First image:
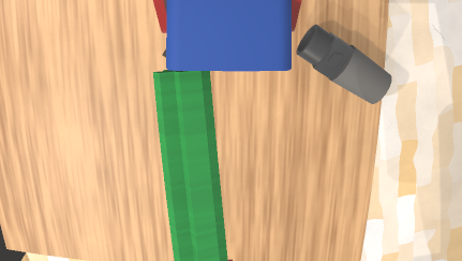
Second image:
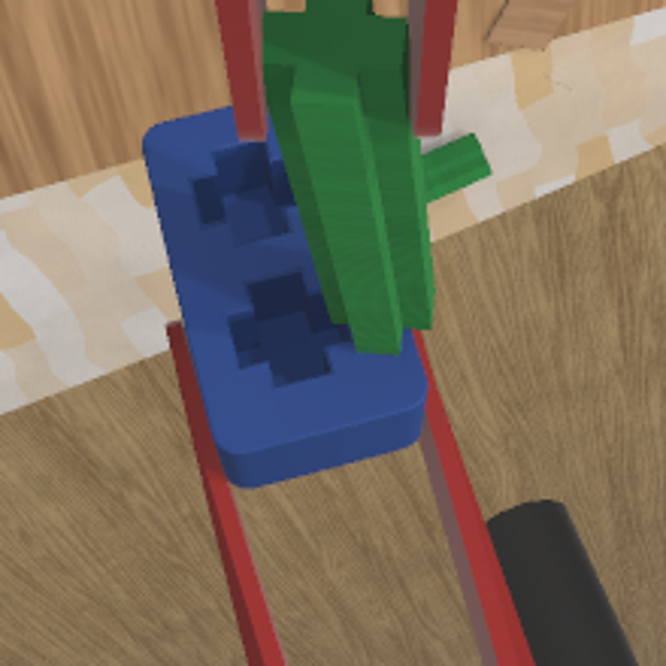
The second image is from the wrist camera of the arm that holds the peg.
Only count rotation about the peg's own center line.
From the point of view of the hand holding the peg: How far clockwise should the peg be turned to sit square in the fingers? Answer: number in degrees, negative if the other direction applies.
-8
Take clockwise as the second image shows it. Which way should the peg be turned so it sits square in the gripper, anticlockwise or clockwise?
anticlockwise
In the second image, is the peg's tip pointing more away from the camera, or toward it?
away
